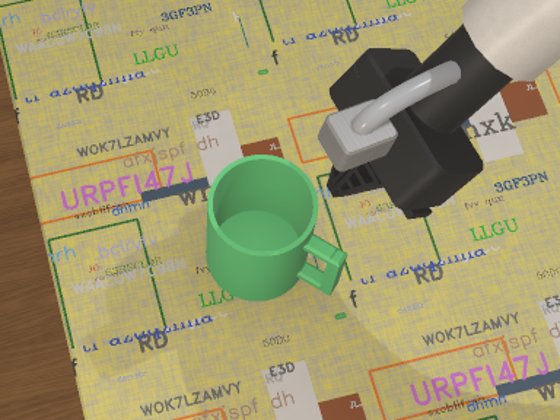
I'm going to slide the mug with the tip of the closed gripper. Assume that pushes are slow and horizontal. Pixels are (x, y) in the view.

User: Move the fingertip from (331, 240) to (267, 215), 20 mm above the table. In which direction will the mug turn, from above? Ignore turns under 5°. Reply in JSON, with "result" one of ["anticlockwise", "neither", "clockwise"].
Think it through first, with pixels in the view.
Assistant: In the view, it goes mostly left.
The center of mass is at (266, 238). Projected to the push's height, it's at (264, 248).
The push's line passes above the center of mass.
Pushing left, above the center of mass, turns it counterclockwise.
Answer: {"result": "anticlockwise"}
